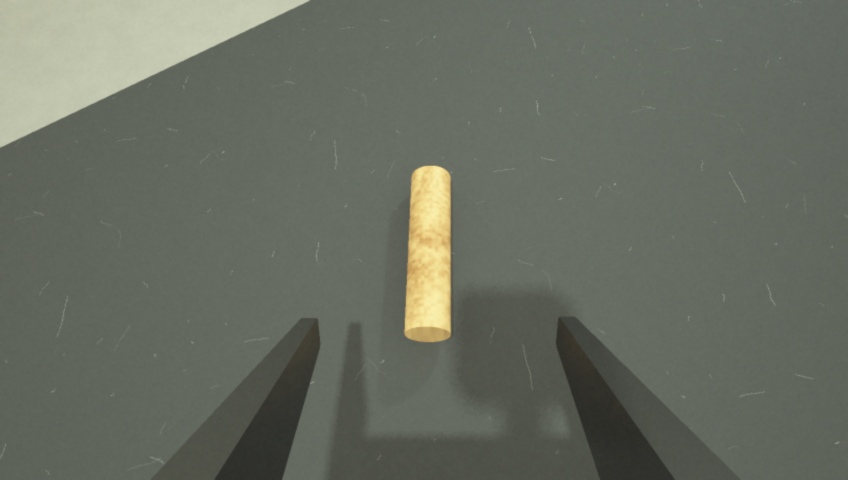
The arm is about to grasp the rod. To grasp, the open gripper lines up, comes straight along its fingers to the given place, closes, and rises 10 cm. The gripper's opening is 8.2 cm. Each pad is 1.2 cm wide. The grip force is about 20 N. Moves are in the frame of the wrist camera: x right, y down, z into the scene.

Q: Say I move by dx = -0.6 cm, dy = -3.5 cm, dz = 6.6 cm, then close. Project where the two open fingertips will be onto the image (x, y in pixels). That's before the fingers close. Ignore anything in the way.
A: (336, 233) and (508, 232)

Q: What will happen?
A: It slips out as the fingers close.
